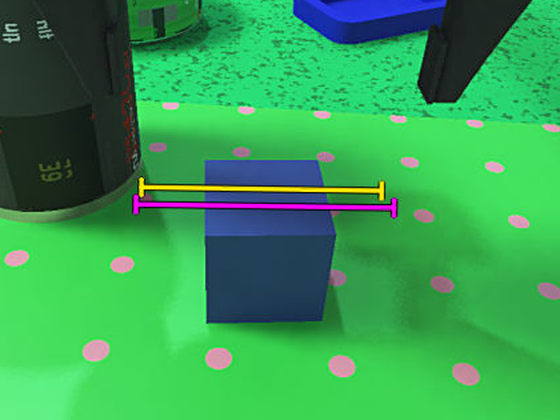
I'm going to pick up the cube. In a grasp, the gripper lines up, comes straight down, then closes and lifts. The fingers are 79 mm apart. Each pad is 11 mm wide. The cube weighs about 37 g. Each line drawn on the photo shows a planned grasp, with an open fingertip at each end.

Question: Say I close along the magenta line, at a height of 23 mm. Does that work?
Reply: Yes
